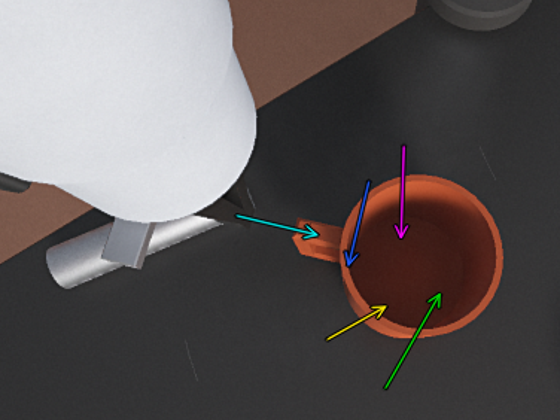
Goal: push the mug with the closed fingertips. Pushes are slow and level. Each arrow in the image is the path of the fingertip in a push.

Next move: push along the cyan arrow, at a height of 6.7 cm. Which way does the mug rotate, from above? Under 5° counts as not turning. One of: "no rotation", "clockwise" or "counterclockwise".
no rotation
